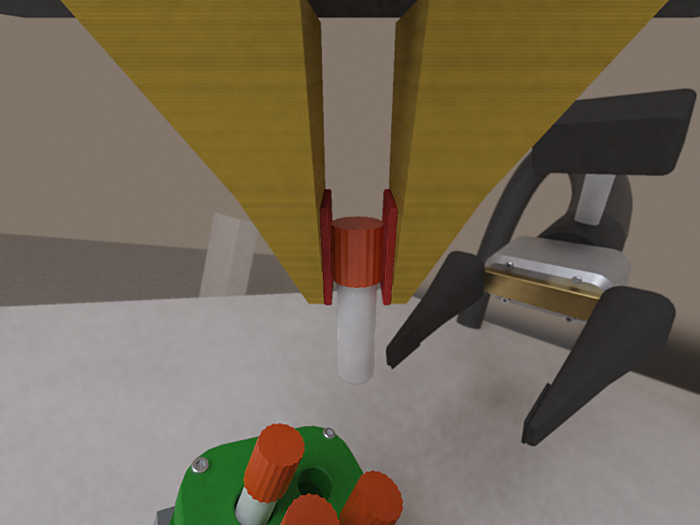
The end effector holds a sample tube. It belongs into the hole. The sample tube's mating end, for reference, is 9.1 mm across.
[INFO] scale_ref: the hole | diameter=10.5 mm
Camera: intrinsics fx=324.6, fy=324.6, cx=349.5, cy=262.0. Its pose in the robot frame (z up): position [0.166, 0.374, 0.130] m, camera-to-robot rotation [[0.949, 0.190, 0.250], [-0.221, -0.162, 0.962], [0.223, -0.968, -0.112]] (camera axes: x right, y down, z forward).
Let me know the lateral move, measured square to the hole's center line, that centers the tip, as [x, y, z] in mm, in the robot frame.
[2.5, -1.7, -0.7]
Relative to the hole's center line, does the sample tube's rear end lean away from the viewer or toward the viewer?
toward
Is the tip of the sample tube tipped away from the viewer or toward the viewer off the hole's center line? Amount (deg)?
9 degrees away
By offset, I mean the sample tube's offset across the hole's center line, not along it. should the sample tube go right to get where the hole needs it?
yes
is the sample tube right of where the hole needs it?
no
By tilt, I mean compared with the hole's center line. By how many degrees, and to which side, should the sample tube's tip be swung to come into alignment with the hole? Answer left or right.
19 degrees, left
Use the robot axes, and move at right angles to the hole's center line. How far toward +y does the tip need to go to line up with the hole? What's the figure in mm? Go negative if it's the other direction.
-1.7
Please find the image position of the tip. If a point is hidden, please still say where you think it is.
(356, 373)
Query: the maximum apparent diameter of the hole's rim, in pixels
38
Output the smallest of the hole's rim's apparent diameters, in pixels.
32
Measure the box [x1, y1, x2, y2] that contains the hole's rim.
[298, 466, 332, 502]
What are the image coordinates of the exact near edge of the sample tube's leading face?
(351, 384)
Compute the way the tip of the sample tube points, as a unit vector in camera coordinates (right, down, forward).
[0.00, 0.93, 0.37]
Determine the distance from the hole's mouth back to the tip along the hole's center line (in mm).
39.2
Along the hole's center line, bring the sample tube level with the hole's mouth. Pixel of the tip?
(306, 476)
